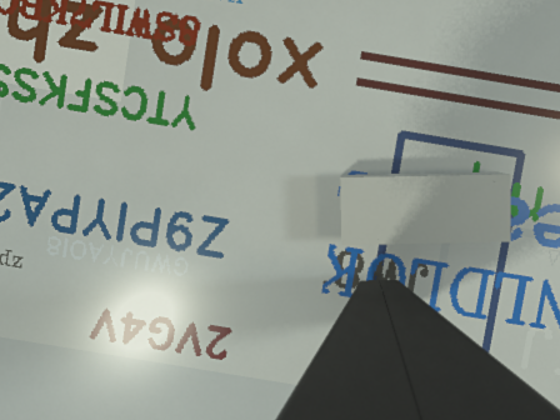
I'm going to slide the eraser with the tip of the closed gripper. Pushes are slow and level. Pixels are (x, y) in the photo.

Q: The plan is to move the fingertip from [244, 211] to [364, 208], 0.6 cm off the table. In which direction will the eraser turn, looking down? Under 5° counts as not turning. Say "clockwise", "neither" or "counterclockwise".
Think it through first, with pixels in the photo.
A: In the photo, it goes mostly right.
The center of mass is at [422, 207].
The push's line passes through the center of mass.
Pushing right, through the center of mass, slides it with almost no turn.
Answer: neither
